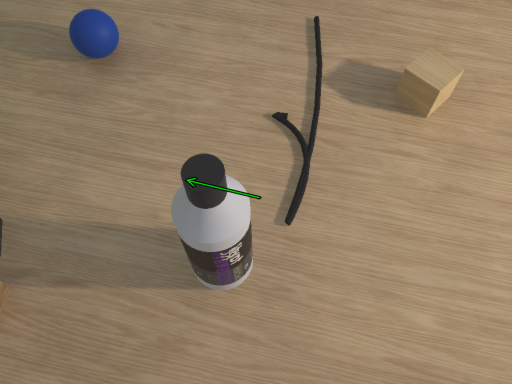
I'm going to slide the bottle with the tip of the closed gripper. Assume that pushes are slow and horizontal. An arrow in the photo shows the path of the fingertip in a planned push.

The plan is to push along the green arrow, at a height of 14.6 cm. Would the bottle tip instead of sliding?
Yes.
